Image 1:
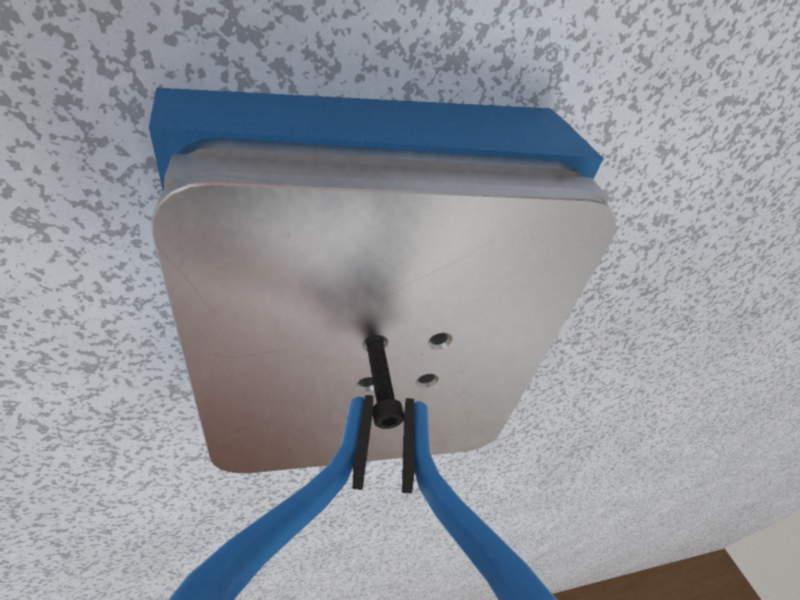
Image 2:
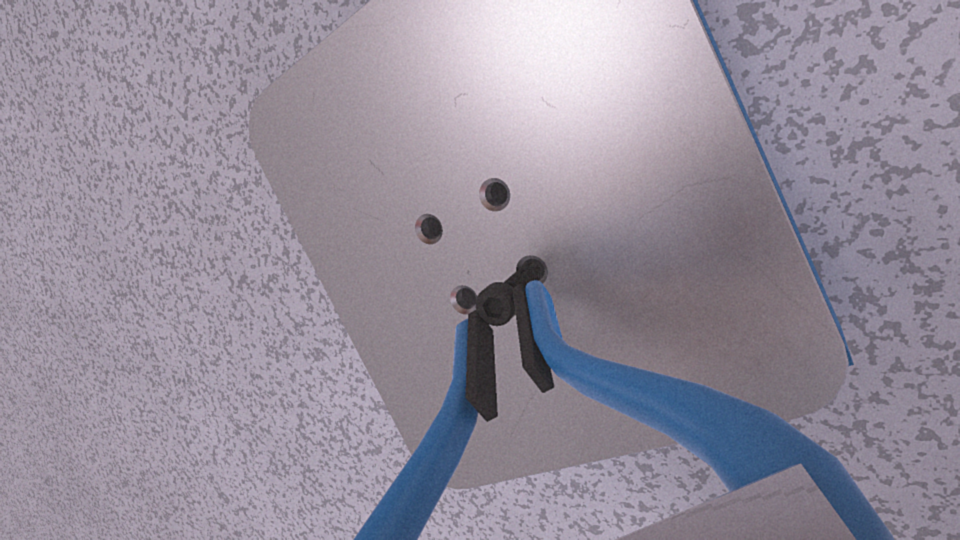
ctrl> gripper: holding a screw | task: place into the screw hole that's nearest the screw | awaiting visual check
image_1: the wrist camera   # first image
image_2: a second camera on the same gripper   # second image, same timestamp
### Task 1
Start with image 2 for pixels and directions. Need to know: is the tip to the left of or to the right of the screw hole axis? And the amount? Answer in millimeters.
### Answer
0 mm
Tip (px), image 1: [374, 343]
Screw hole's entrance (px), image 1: [375, 343]
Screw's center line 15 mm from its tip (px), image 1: [383, 387]
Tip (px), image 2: [532, 271]
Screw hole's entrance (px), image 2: [531, 271]
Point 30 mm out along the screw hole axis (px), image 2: [483, 315]
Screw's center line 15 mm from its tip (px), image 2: [511, 291]
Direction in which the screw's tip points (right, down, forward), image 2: [0.38, -0.26, 0.89]
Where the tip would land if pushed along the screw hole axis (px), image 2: [532, 271]
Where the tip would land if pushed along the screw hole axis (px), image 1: [374, 343]
